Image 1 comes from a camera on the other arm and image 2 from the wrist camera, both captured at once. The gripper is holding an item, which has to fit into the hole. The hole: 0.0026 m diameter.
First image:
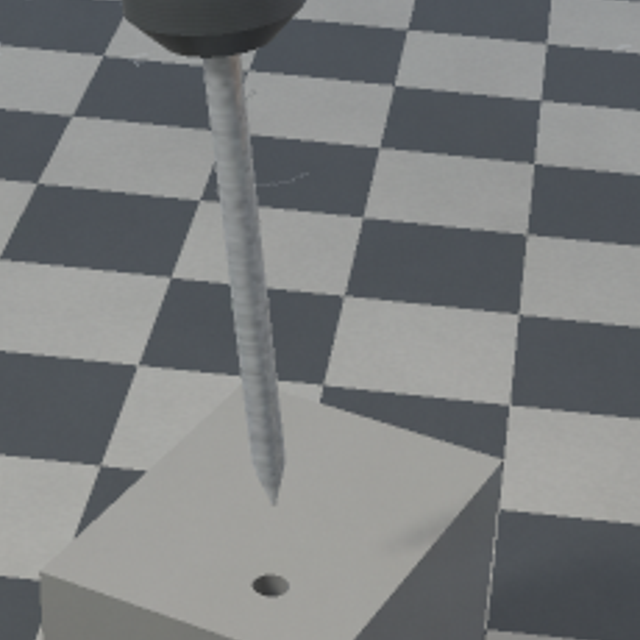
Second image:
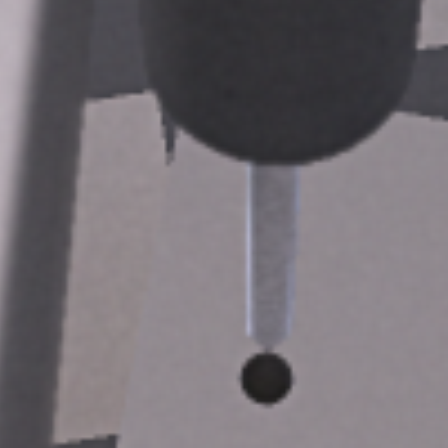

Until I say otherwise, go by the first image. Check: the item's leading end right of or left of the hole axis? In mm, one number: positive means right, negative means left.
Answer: 0
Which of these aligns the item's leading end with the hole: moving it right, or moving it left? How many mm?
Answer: 0 mm
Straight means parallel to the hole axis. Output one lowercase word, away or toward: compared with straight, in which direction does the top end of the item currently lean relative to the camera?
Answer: away
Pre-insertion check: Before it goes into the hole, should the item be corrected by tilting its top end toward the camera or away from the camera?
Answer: Its top end should be tilted 2° toward the camera.
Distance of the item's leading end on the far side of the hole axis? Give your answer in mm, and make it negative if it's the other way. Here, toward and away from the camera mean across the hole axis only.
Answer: 0
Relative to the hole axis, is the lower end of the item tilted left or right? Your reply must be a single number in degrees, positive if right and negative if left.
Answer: 7
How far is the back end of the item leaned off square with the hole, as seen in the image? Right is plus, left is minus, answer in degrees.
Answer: -7°
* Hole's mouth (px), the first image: (270, 585)
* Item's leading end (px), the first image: (273, 504)
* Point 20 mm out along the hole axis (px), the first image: (280, 328)
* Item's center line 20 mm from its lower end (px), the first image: (241, 225)
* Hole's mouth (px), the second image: (266, 378)
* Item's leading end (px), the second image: (268, 348)
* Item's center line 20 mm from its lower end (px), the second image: (273, 179)
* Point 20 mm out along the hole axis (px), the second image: (271, 280)
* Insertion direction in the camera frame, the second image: [0.03, 0.43, 0.90]
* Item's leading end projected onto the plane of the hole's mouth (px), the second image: (266, 378)
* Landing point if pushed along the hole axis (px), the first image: (270, 585)
